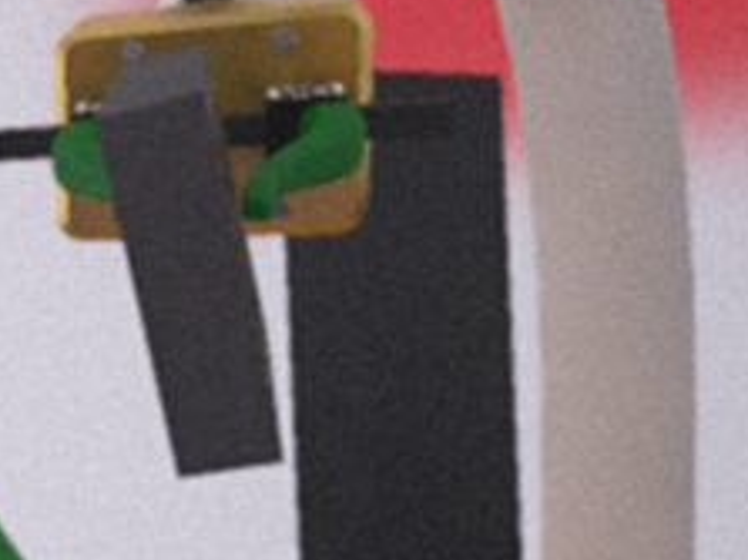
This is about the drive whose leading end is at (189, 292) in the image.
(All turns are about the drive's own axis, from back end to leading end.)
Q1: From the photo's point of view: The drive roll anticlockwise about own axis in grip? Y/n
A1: yes
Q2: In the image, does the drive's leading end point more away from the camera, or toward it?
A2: toward
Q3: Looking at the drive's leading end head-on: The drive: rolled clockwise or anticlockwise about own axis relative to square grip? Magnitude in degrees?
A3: 11° anticlockwise
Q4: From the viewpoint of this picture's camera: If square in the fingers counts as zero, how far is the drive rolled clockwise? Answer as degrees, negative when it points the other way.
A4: -11
